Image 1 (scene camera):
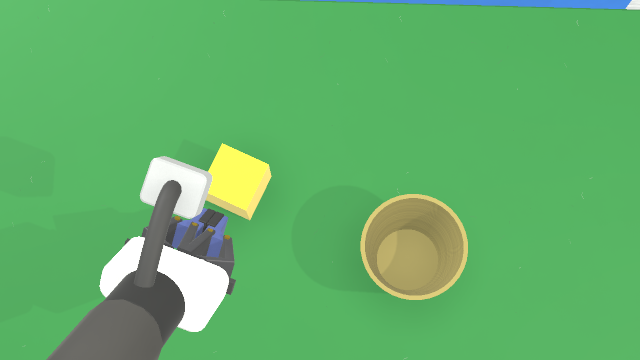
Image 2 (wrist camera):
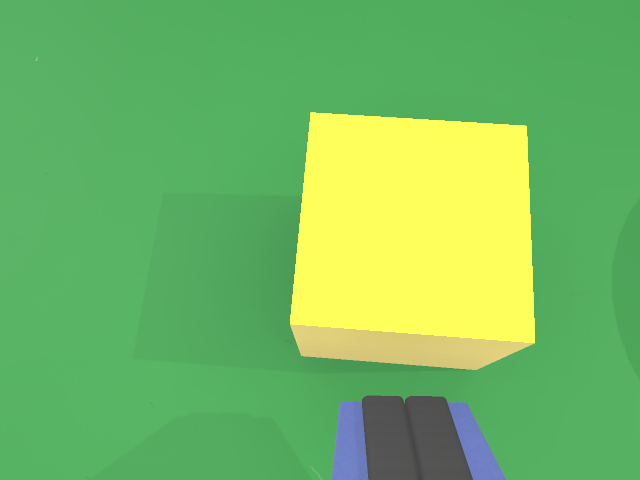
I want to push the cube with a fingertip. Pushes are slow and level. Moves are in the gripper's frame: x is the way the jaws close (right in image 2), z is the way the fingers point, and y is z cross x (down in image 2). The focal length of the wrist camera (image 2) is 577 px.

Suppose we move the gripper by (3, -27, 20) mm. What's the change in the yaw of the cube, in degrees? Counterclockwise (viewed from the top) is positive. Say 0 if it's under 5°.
0
